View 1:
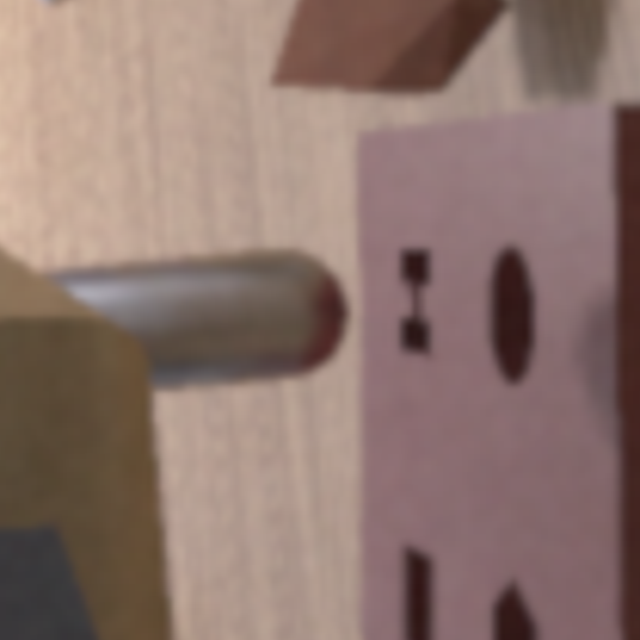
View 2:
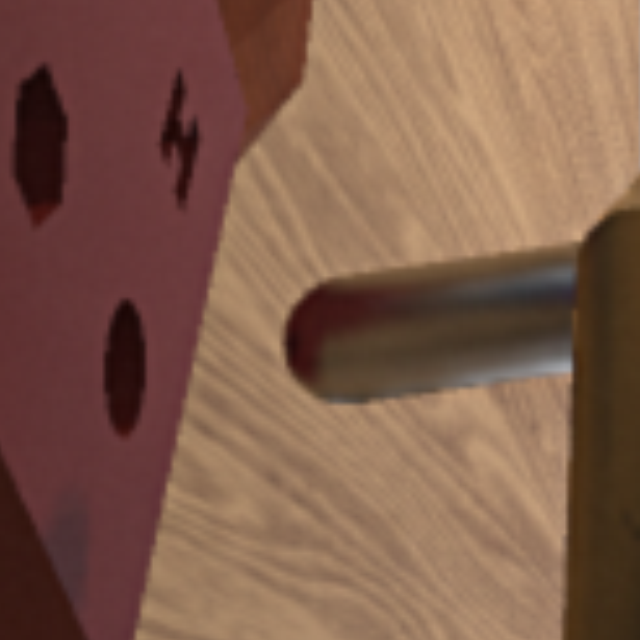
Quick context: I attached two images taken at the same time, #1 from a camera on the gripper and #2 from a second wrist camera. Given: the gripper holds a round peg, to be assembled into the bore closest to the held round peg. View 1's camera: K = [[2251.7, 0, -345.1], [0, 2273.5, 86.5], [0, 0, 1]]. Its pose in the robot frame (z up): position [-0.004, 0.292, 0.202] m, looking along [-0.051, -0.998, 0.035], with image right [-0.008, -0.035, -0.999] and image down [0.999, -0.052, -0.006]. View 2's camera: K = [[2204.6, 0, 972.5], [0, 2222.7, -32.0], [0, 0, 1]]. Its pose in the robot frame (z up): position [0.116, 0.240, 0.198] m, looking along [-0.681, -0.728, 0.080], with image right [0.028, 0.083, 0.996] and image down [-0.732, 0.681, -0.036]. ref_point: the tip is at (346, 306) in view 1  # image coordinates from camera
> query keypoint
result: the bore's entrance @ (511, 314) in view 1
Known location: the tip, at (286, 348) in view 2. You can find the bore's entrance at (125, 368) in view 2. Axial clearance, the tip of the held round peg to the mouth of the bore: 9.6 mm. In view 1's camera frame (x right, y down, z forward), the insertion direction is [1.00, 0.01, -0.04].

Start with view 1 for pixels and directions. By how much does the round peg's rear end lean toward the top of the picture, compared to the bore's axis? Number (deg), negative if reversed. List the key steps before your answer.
Tip at (346, 306)
10 mm back along its center line: (182, 322)
If it were straight, that would be at (182, 305)
The difference has a component of 17.7 px toward the bottom of the picture
At about 16.39 px/mm, that's 17.7 / 16.39 = 1.1 mm
Its rear end leans asin(1.1 / 10) = 6° that way, so its tip points toward the top of the picture
Answer: -6

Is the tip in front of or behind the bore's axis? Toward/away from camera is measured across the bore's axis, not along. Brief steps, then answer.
View 1: tip at (346, 306), bore at (511, 314)
View 2: tip at (286, 348), bore at (125, 368)
Let g be the gap along the axis, d the offset away from view 1's camera, and s the offset downward in view 1
s ≈ -0.4 mm
In view 1 it looks 9.5 mm out along the axis: 0.95 g + 0.32 d = 9.5
In view 2 it looks -0.7 mm across the axis (down is positive): -0.82 d - 0.58 s = -0.7
Solving: g = 9.6 mm, d = 1.1 mm
Answer: behind

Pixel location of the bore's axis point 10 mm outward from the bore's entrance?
(345, 313)

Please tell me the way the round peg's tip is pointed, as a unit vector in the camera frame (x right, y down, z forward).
[0.99, -0.11, -0.06]

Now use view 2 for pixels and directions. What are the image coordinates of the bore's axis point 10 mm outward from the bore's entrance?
(288, 360)

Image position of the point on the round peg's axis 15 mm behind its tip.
(520, 314)

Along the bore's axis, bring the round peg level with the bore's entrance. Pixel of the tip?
(130, 356)

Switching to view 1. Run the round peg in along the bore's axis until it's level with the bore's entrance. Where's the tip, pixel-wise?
(504, 308)
